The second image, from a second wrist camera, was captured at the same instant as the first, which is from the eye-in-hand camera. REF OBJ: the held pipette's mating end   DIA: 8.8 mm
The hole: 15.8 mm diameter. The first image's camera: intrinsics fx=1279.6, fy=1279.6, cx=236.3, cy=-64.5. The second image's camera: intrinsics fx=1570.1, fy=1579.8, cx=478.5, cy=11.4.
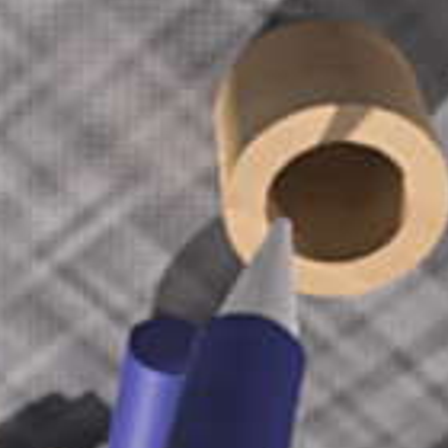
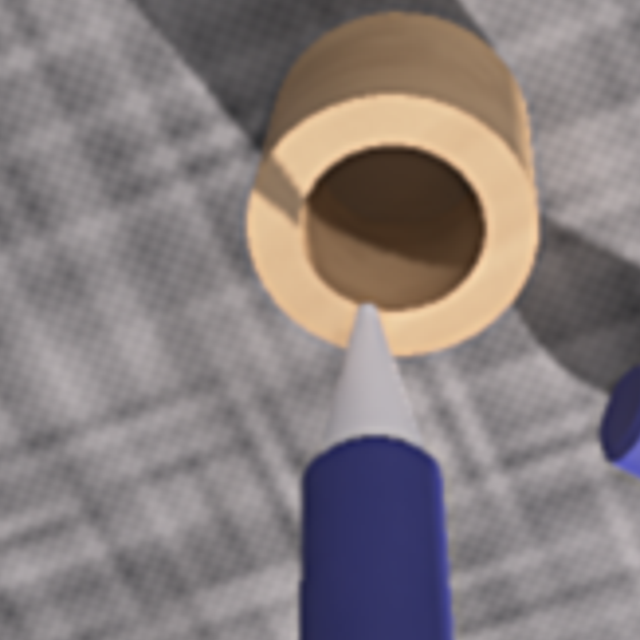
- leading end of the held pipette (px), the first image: (282, 223)
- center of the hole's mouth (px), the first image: (338, 203)
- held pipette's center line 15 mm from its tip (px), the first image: (254, 336)
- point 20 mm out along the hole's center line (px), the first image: (365, 330)
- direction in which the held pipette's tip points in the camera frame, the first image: [0.21, -0.53, 0.82]
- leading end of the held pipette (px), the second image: (366, 311)
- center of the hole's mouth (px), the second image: (393, 229)
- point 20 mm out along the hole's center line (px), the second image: (382, 361)
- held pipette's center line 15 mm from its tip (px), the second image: (371, 461)
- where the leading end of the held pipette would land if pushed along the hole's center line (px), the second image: (368, 291)
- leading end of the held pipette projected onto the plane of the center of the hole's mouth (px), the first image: (279, 205)
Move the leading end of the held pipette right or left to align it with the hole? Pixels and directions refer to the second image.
right
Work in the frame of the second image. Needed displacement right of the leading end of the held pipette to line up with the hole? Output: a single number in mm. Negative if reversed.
2
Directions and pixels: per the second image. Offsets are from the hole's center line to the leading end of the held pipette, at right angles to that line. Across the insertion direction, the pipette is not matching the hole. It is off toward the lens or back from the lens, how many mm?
Back from the lens, 6 mm.
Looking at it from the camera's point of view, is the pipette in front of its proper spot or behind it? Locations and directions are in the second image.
behind
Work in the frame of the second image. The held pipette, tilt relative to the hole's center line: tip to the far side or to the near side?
near side
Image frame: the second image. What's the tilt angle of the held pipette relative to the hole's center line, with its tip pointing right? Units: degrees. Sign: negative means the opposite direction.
-6
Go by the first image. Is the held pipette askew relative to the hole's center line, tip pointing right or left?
right
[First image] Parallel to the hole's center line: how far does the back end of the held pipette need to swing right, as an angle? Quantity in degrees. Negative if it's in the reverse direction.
16
